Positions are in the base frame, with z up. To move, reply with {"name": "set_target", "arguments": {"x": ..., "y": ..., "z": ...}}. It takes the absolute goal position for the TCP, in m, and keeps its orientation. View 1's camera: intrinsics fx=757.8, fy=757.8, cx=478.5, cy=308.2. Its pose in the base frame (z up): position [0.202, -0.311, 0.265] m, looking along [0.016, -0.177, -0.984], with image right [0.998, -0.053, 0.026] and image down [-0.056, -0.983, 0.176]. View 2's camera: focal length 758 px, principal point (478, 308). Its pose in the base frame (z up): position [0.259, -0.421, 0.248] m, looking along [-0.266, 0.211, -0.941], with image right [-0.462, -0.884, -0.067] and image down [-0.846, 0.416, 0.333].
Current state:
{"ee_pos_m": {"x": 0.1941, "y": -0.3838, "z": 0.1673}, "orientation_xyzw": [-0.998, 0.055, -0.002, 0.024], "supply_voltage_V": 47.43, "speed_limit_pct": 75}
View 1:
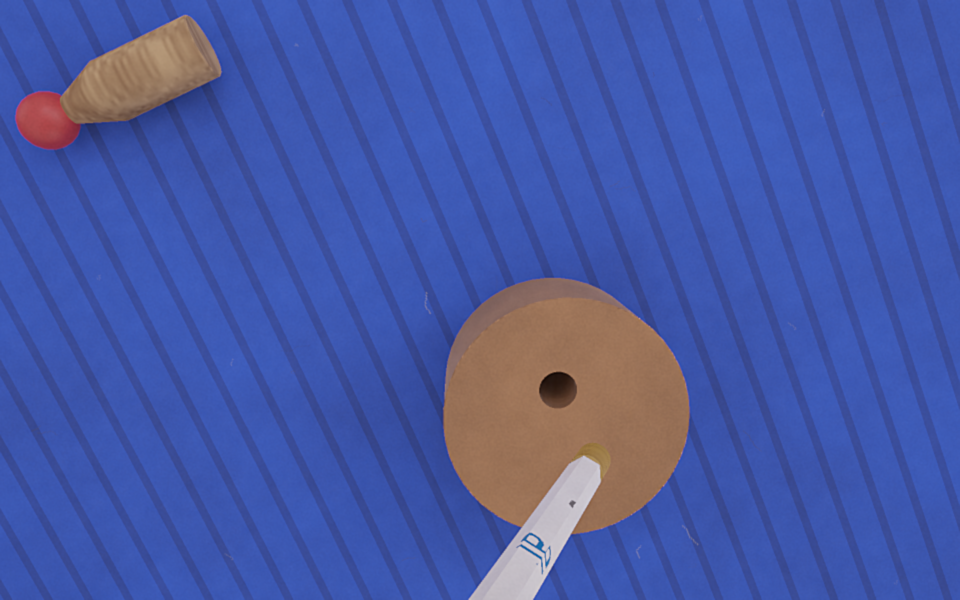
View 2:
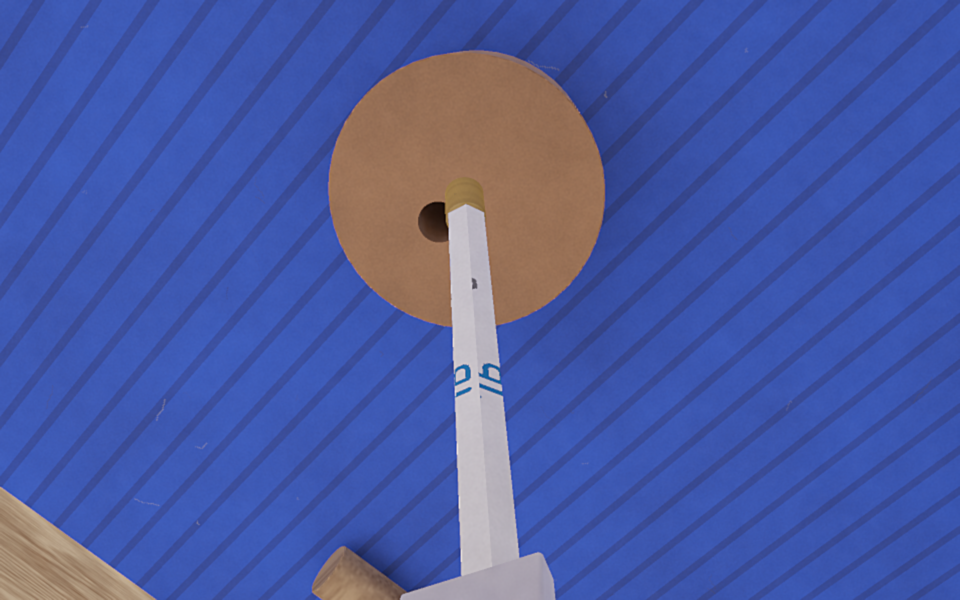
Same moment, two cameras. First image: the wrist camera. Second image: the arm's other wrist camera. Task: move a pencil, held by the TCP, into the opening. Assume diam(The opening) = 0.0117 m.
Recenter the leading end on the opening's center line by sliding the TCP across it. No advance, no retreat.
{"name": "set_target", "arguments": {"x": 0.1871, "y": -0.3700, "z": 0.1673}}
